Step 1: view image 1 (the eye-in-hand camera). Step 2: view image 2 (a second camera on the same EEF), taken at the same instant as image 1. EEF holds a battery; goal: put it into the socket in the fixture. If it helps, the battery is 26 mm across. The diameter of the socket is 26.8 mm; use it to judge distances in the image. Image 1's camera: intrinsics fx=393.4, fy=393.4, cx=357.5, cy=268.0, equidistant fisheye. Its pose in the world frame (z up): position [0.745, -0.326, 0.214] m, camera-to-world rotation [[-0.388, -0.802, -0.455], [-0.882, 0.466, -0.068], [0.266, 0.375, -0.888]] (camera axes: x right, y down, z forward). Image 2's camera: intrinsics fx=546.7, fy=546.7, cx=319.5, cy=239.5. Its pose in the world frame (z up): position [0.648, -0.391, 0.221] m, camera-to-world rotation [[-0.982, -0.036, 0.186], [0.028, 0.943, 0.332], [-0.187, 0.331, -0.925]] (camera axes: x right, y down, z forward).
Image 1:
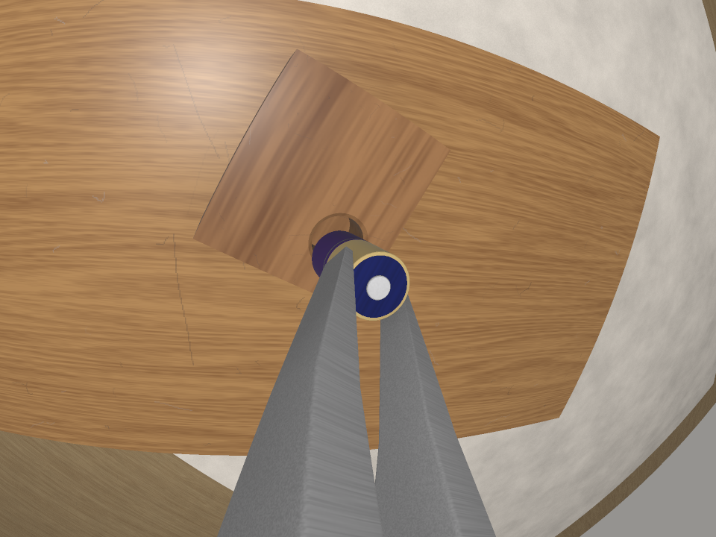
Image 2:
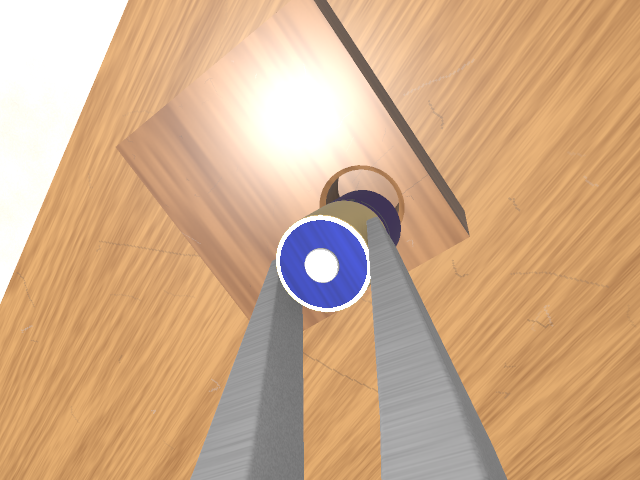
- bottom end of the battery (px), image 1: x=338, y=257
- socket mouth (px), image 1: x=338, y=242
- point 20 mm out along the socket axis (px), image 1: x=348, y=256
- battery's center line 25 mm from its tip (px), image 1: x=355, y=270
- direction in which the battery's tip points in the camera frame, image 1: [-0.33, -0.24, 0.91]
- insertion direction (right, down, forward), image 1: [-0.27, -0.38, 0.89]
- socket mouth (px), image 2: x=361, y=207
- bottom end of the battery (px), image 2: x=363, y=227
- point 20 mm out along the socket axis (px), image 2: x=354, y=224
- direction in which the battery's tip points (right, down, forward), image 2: [0.28, -0.21, 0.94]
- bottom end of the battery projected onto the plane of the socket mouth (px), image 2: x=366, y=217
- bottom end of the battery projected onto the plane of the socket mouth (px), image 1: x=333, y=249

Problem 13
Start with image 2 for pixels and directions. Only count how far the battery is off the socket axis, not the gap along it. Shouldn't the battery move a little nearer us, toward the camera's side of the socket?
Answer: Yes

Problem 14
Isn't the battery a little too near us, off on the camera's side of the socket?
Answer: No

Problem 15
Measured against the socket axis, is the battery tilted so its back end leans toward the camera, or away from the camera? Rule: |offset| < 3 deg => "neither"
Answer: toward

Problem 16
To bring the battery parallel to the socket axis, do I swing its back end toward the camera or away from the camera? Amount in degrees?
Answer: 4 deg away

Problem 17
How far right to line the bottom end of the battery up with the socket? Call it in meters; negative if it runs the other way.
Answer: -0.003

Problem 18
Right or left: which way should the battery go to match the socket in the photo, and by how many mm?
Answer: Left, 3 mm

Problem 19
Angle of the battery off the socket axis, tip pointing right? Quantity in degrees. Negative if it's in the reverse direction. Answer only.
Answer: 8

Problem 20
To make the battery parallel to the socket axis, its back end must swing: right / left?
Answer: right

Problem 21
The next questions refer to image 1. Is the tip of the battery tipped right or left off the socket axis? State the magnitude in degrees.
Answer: 4 deg left

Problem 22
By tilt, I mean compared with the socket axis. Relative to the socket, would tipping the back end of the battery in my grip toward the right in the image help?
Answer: No

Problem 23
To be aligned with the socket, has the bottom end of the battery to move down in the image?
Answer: no

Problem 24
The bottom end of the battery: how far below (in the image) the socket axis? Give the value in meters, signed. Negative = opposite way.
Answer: 0.003

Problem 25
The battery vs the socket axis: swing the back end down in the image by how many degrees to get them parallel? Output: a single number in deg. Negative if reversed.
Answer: 8

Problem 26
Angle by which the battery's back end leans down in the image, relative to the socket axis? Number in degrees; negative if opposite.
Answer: -8
